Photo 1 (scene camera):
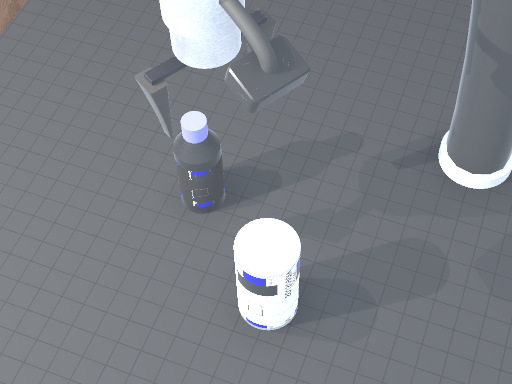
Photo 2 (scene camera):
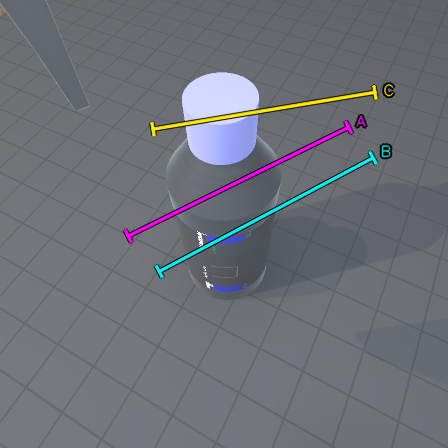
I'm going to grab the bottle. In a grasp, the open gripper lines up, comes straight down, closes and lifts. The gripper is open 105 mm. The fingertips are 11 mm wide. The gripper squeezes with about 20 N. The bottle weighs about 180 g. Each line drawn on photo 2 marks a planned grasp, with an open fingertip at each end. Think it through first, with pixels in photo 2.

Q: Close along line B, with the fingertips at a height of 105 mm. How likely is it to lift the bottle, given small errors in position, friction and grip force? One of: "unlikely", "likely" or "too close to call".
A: Open fingertips: (159, 271) and (373, 157)
Way in: clear.
Between the pads: nothing. They close 5 mm to the side of it.
Answer: unlikely
